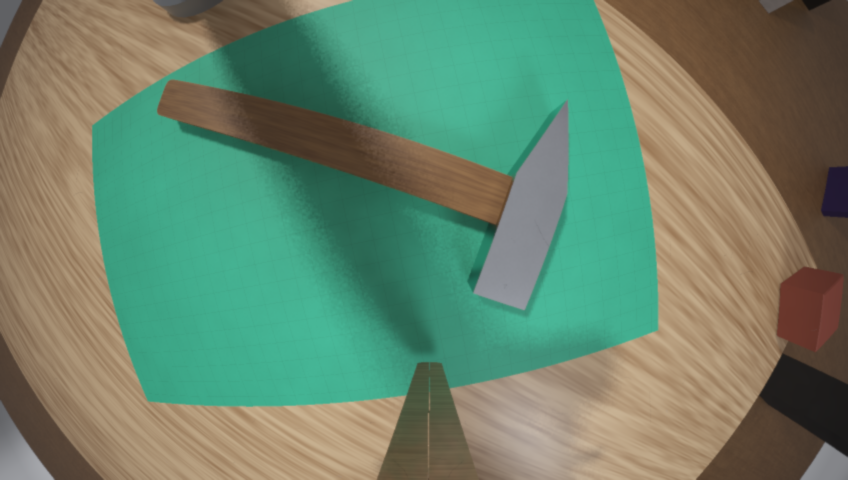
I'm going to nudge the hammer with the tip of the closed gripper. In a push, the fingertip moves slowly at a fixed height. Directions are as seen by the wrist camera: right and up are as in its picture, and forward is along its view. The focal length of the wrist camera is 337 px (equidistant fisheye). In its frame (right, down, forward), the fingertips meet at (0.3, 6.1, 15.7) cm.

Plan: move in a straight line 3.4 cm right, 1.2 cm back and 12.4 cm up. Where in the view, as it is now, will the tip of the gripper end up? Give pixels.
(502, 104)

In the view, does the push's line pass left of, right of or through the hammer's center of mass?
Left of it

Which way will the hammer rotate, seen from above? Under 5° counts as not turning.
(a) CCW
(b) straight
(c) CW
c

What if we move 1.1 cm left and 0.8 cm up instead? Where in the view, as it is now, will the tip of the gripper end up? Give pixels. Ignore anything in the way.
(406, 349)

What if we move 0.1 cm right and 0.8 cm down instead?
(431, 379)

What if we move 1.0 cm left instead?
(409, 365)
